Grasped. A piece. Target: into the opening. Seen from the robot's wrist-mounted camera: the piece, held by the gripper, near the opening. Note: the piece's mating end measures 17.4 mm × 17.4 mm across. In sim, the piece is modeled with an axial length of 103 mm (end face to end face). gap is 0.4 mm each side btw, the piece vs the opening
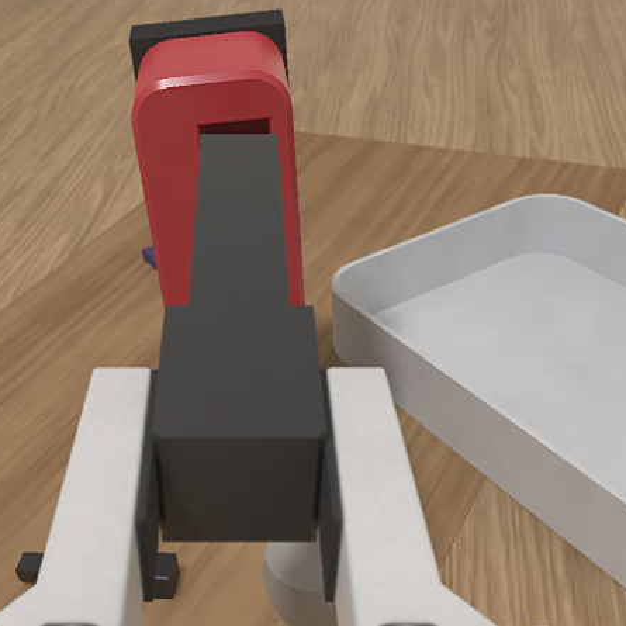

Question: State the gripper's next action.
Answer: Tilt the piece's tail end 3° toward the viewer, pivoting on its leading end. Turn it 6° anticlockwise, as seen from its tail end. Shift the piece 7 mm away from the viewer. Then guide it straight in.
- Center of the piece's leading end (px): [239, 169]
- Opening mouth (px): [237, 156]
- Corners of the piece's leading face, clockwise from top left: [200, 134], [277, 134], [275, 203], [202, 203]
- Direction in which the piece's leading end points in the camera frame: [0.00, -0.66, 0.75]
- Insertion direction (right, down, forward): [-0.03, -0.62, 0.79]
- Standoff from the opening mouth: 25 mm
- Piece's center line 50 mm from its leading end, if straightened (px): [246, 278]
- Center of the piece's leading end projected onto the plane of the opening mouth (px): [236, 130]
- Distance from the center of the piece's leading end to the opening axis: 7 mm
